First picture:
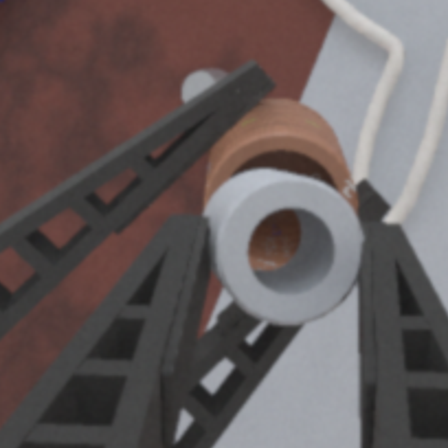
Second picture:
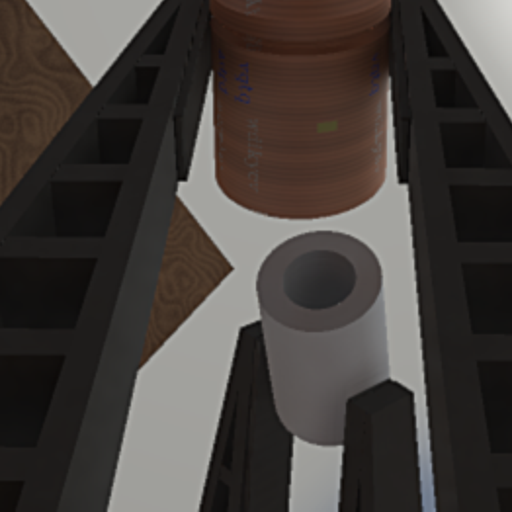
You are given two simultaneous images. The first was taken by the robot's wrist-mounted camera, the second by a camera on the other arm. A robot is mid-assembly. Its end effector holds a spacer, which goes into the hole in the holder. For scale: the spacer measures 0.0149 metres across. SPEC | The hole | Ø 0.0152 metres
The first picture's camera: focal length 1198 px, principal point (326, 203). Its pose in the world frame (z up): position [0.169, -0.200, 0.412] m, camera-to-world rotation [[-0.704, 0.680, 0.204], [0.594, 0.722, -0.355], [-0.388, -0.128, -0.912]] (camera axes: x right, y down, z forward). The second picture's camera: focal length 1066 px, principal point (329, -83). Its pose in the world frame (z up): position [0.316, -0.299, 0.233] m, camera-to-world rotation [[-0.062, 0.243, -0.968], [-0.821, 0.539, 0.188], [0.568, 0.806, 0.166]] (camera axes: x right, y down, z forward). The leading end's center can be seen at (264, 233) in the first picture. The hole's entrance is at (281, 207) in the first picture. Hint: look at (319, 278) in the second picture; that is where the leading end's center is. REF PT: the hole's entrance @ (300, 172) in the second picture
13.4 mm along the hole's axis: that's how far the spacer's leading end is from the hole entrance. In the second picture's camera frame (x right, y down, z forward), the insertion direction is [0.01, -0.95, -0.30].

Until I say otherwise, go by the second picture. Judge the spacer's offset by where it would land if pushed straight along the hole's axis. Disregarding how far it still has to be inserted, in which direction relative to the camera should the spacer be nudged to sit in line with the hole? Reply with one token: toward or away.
away

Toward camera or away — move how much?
1.3 mm away from the camera.

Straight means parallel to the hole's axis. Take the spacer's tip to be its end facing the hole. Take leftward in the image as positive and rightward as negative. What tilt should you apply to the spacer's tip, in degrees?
-5°

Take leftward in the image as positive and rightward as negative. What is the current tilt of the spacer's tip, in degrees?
5°

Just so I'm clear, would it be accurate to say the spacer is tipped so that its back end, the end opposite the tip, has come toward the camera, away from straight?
No

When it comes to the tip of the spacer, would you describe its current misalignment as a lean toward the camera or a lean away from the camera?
Toward
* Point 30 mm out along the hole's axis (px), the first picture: (290, 287)
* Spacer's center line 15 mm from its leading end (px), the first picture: (282, 245)
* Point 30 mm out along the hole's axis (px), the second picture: (301, 387)
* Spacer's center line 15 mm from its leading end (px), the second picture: (329, 361)
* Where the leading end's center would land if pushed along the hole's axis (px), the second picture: (319, 178)
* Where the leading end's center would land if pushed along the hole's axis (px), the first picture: (262, 202)

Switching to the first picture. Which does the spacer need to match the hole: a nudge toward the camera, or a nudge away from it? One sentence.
It needs a nudge away from the camera.

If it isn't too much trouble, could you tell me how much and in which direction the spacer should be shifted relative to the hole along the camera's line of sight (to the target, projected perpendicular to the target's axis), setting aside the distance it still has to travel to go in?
1.0 mm away from the camera
